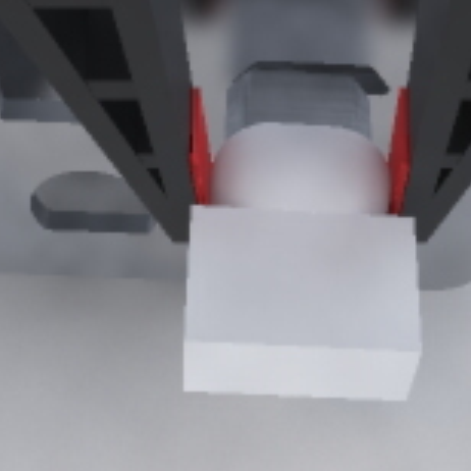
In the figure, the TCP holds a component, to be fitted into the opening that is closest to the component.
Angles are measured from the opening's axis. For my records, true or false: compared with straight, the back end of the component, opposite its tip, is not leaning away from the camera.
True
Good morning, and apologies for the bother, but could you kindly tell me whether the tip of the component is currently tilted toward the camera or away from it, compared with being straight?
Away
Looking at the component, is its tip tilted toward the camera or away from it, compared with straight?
away
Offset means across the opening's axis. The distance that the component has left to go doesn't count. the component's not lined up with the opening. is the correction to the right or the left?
to the right
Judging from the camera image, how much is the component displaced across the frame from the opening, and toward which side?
1.8 mm toward the left
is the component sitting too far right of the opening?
no
